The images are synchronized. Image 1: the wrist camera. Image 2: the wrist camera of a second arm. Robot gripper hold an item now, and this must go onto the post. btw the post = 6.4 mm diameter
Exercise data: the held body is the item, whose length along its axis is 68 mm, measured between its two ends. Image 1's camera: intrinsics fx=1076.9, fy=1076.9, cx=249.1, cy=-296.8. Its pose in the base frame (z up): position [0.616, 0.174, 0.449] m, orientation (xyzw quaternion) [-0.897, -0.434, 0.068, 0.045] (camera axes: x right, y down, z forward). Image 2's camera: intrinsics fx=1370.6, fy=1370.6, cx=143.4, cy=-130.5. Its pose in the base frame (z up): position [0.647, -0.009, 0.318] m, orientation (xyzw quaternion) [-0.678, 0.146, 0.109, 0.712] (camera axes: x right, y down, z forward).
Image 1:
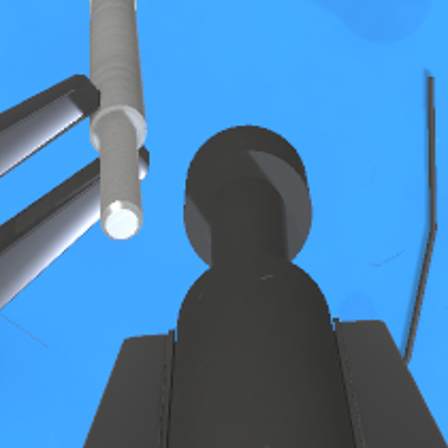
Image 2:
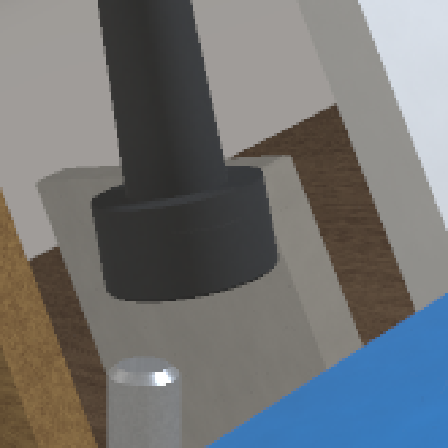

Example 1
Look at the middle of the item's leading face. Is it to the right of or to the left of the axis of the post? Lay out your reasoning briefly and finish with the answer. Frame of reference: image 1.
Leading end at [246, 184], post at [121, 223]
Gap along the axis ≈ 3.4 mm
Pushed straight on, it lands at [243, 171]
Its miss has a component of 127.6 px to the right
Scale that way ≈ 6.71 px/mm
Offset = 127.6 / 6.71 = 19.0 mm
Answer: Right
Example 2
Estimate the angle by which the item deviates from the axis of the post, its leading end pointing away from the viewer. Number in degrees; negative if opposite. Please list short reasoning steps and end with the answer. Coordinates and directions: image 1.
If it were straight, the item would be seen about 33° from end-on
It's seen about 25° from end-on
Its back end leans 33 - 25 = 8° toward the viewer, so its leading end points away from the viewer
Answer: 8
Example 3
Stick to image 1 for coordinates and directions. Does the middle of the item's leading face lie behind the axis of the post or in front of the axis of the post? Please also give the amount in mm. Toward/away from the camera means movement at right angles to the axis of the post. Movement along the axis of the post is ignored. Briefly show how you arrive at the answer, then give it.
Image 1: leading end at [246, 184], post at [121, 223]
Image 2: leading end at [192, 274], post at [143, 365]
Let g be the gap along the axis, d the offset away from image 1's camera, and s the offset to the right in image 1
s ≈ 19.0 mm
In image 1 it looks -3.4 mm out along the axis: 0.56 g + 0.83 d - 0.08 s = -3.4
In image 2 it looks 8.7 mm out along the axis: 0.96 g - 0.14 d + 0.25 s = 8.7
Solving: g = 3.4 mm, d = -4.6 mm
Answer: In front, 4.6 mm
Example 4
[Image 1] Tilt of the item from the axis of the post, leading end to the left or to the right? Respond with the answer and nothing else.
Right
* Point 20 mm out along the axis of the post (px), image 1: [125, 317]
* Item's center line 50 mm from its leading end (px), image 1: [258, 410]
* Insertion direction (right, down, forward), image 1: [-0.14, -0.14, 0.98]
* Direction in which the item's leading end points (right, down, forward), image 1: [-0.03, -0.01, 1.00]
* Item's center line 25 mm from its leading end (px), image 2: [149, 33]
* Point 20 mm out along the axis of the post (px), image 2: [143, 137]
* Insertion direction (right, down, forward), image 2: [0.00, 1.00, -0.06]
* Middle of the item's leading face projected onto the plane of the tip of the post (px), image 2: [192, 308]
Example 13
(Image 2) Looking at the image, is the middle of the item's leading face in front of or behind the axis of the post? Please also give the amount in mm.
Behind, 19.0 mm
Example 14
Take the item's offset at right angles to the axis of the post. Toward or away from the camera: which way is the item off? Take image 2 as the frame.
Away from the camera
